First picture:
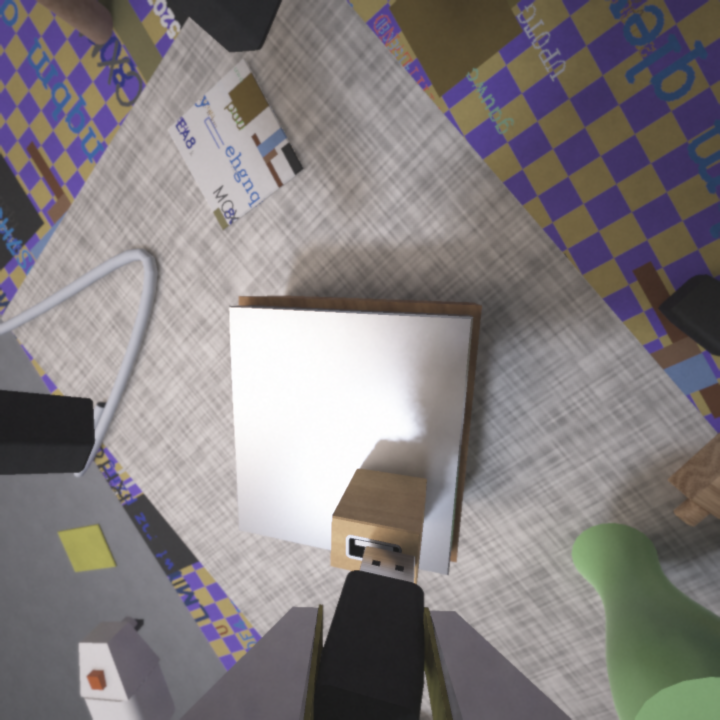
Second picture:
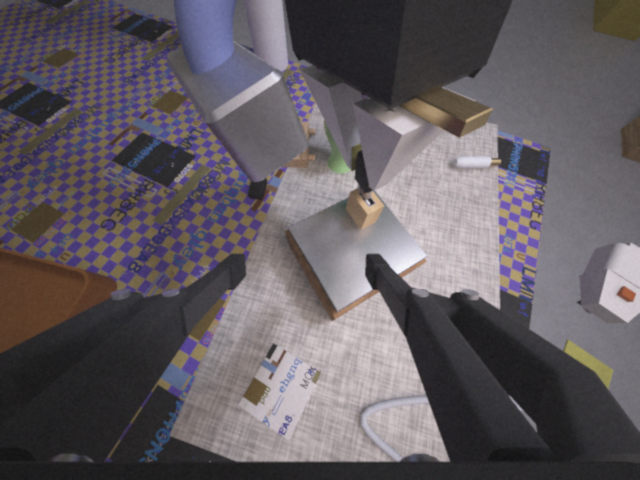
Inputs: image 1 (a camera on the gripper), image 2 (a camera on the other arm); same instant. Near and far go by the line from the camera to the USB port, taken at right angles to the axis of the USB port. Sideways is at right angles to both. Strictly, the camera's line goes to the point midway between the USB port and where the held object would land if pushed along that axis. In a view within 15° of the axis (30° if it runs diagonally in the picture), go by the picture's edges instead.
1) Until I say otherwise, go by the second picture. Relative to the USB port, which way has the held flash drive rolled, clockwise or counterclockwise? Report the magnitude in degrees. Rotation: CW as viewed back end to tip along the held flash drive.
Clockwise, 3°
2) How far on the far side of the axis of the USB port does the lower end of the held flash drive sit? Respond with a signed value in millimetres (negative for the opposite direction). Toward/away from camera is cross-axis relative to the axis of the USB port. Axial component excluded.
2.7
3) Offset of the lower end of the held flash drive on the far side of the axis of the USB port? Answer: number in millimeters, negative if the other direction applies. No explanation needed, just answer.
2.7
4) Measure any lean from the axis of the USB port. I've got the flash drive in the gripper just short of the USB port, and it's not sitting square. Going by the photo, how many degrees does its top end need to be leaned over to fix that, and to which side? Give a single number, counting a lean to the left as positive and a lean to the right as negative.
-7°
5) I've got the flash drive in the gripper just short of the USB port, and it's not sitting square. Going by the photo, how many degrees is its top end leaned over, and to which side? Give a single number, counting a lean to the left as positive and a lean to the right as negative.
7°
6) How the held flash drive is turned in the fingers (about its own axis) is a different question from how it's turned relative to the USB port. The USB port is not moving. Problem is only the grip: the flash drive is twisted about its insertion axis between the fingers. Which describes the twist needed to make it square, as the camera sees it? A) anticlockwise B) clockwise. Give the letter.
A
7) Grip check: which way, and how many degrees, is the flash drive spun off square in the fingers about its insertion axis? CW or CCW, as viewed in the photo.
CW 4°
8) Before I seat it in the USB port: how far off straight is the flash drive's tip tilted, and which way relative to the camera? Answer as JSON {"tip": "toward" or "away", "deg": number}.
{"tip": "away", "deg": 3}
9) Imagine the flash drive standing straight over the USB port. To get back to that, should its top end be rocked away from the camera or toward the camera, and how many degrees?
Away from the camera, 3 degrees.
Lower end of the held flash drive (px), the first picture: (389, 558)
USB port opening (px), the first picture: (373, 551)
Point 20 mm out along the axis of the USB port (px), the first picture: (351, 624)
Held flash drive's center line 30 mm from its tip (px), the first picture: (369, 680)
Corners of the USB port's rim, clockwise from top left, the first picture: (348, 537), (399, 547), (398, 565), (348, 555)
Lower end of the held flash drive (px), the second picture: (364, 193)
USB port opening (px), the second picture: (367, 198)
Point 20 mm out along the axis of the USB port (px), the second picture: (373, 181)
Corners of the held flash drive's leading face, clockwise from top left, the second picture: (357, 188), (362, 185), (371, 197), (366, 200)
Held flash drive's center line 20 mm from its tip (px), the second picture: (366, 175)
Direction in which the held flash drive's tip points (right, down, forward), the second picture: [0.11, 0.38, 0.92]
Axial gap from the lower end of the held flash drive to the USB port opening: 1.4 mm
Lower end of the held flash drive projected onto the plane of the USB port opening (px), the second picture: (363, 194)
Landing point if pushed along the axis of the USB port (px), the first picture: (390, 554)
